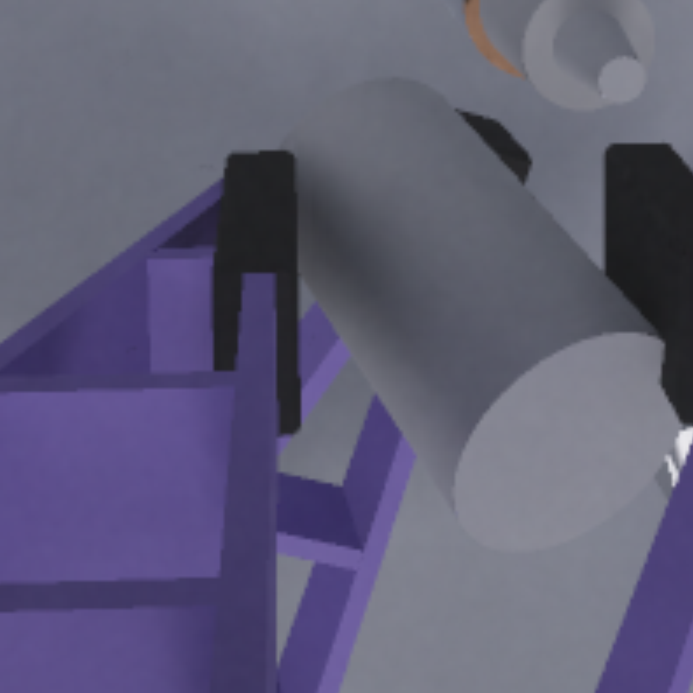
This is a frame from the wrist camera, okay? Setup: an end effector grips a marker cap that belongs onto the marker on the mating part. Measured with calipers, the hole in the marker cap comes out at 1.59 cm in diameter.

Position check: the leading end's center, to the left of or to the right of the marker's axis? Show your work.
Leading end at [363, 170], marker at [622, 79]
Gap along the axis ≈ 5.4 mm
Pushed straight on, it lands at [353, 147]
Its miss has a component of 267.5 px to the left
Scale that way ≈ 10.81 px/mm
Offset = 267.5 / 10.81 = 24.7 mm
Answer: left
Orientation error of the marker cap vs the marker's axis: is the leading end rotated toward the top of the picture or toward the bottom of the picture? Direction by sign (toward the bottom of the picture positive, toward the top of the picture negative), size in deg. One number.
-13
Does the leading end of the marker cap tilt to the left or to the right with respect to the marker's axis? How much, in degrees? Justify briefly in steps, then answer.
Leading end at [363, 170]
30 mm back along its center line: [545, 406]
If it were straight, that would be at [435, 342]
The difference has a component of 119.7 px to the right
At about 14.14 px/mm, that's 119.7 / 14.14 = 8.5 mm
Its rear end leans asin(8.5 / 30) = 16° that way, so its leading end points to the left
Answer: 16° left
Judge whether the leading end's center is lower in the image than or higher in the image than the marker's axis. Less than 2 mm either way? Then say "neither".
lower
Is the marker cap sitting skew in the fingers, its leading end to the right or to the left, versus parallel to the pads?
left
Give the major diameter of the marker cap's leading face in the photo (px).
218
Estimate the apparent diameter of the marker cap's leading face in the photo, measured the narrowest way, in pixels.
158
